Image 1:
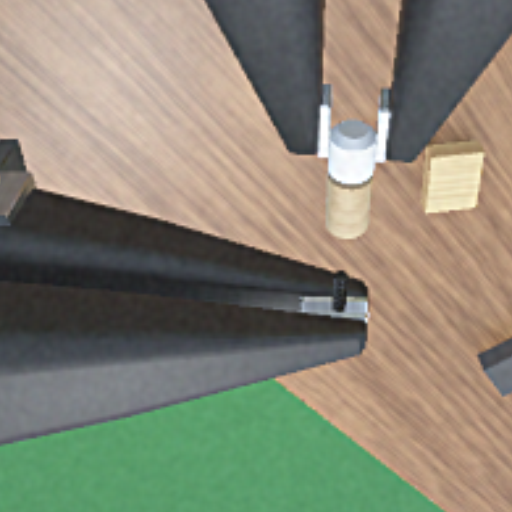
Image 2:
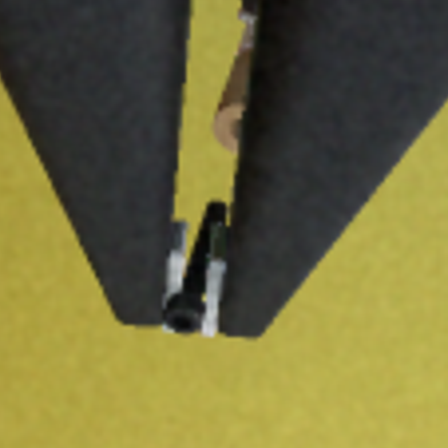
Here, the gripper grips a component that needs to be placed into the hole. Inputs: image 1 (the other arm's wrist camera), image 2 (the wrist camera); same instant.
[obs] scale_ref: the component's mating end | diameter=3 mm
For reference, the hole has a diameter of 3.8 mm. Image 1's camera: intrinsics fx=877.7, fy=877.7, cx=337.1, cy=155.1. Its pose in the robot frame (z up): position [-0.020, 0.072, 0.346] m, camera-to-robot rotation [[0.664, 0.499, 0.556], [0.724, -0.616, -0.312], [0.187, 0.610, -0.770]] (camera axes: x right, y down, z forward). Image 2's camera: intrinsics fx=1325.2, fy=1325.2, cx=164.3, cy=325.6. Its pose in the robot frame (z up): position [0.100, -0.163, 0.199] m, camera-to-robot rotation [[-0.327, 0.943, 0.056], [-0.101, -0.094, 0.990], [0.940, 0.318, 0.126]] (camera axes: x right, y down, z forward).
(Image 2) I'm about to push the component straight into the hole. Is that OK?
Yes. It's lined up and straight, so guide it straight in.
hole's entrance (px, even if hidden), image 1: (346, 222)
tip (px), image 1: (341, 275)
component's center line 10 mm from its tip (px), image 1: (339, 305)
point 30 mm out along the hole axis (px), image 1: (339, 317)
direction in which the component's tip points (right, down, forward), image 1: [0.04, -0.74, -0.67]
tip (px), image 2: (218, 208)
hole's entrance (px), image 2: (243, 130)
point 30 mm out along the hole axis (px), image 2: (194, 288)
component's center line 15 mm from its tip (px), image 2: (191, 292)
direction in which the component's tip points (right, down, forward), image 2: [0.23, -0.72, 0.66]
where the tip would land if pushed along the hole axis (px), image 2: (242, 128)
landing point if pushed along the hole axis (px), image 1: (344, 222)
